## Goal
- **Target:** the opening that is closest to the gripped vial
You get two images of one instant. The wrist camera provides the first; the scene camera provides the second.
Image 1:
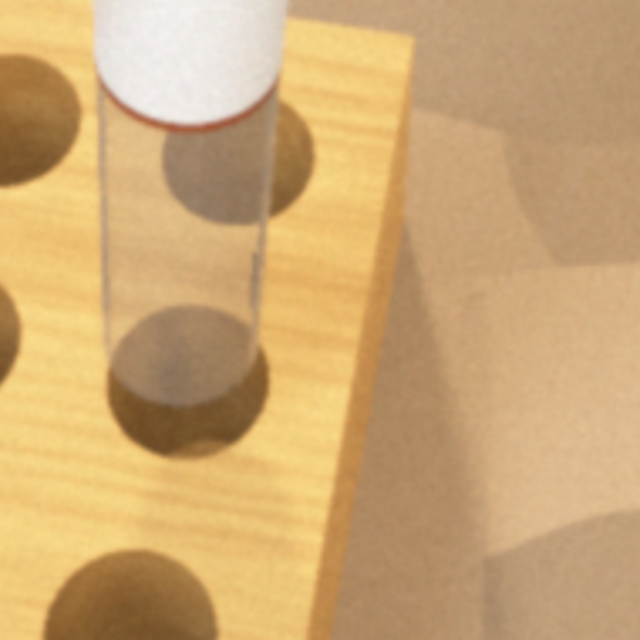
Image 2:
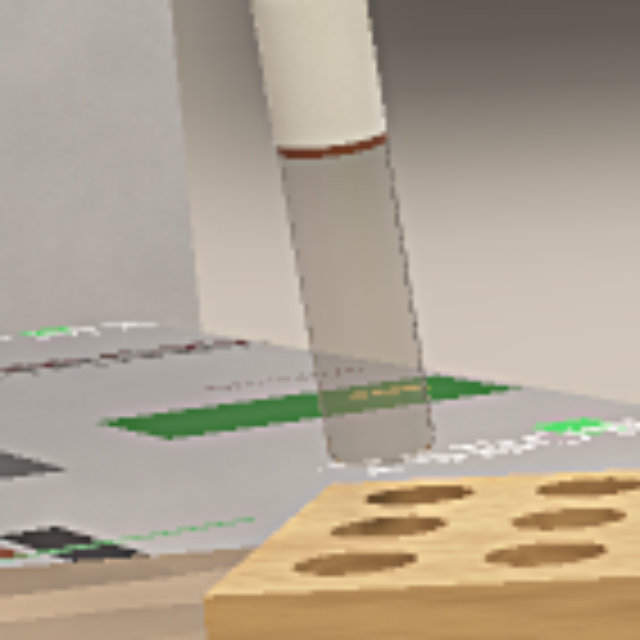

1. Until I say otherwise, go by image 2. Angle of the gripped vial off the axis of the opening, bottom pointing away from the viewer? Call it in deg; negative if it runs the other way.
+8

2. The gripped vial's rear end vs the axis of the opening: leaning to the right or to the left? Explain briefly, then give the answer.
Bottom at [382, 452]
50 mm back along its center line: [319, 67]
If it were straight, that would be at [349, 59]
The difference has a component of 30.4 px to the left
At about 8.21 px/mm, that's 30.4 / 8.21 = 3.7 mm
Its rear end leans asin(3.7 / 50) = 4° that way, so its bottom points to the right
Final answer: left
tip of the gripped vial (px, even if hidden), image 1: [180, 341]
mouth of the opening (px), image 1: [187, 380]
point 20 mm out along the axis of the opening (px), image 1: [173, 289]
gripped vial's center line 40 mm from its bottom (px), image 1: [188, 58]
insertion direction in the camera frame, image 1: [0.00, 0.55, 0.84]
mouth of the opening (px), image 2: [389, 527]
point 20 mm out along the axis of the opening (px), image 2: [376, 373]
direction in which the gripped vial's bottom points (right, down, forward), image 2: [0.09, 0.94, 0.33]
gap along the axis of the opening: 9.7 mm
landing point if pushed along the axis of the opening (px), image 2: [389, 526]
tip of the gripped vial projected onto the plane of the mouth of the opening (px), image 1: [187, 383]
